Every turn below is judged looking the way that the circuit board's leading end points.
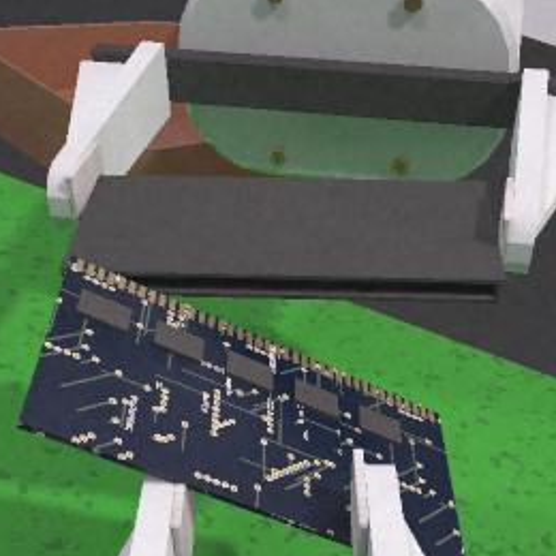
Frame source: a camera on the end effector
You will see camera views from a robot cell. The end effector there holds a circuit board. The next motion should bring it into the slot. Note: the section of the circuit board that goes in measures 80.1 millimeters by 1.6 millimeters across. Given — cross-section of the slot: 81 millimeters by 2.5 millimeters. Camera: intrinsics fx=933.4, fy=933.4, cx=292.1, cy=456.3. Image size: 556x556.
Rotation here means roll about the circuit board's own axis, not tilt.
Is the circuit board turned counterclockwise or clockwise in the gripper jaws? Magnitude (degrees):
28.8 degrees clockwise
